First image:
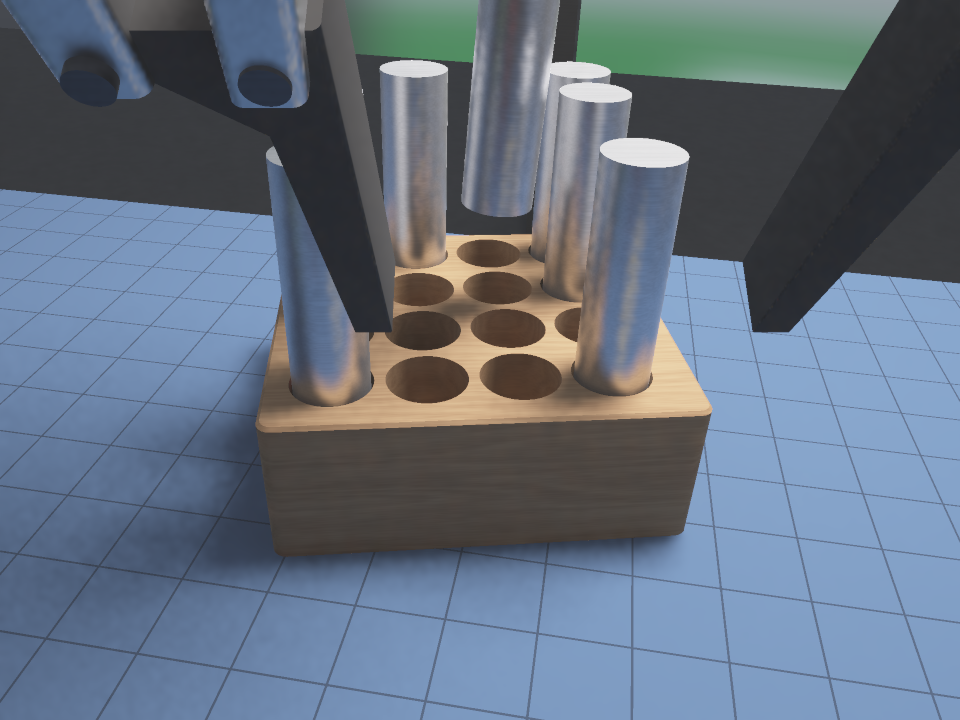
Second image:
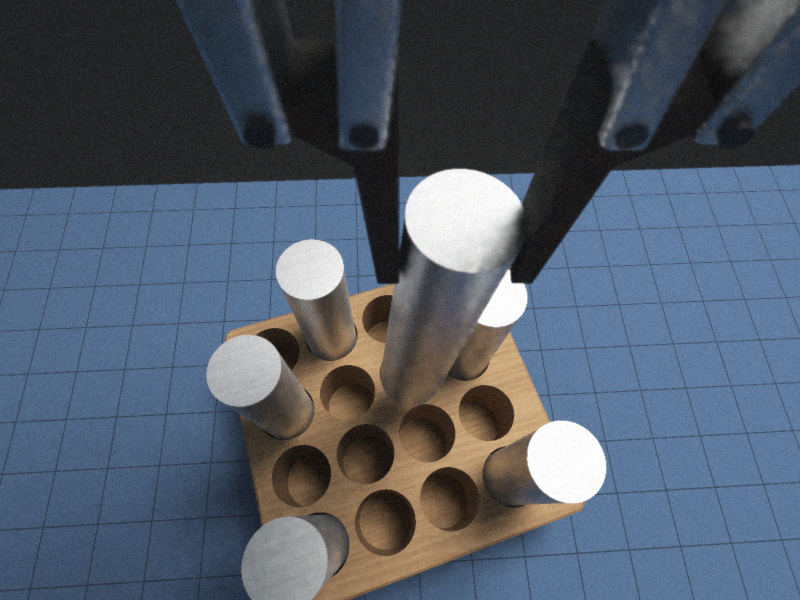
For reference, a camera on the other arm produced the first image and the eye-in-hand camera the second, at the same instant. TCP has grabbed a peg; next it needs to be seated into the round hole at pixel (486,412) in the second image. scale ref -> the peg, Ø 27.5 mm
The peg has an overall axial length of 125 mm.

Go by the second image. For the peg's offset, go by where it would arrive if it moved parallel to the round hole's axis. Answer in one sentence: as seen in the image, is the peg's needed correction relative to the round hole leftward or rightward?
Its needed correction is rightward.
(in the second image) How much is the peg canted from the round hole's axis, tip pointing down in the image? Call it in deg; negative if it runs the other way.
2
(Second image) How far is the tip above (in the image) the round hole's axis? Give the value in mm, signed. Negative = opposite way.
8.2
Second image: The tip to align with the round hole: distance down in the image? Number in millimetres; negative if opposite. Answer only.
8.2
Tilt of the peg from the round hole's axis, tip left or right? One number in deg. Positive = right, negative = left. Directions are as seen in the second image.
-3
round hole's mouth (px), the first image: [591, 325]
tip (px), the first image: [496, 203]
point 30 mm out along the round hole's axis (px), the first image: [600, 257]
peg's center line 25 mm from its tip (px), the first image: [503, 139]
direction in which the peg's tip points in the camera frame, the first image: [-0.09, 0.84, 0.53]
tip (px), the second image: [410, 376]
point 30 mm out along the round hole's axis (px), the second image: [498, 400]
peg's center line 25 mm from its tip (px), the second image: [416, 358]
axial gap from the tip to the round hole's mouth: 43.6 mm
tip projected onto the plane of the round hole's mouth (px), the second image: [407, 396]
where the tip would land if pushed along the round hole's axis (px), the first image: [491, 301]
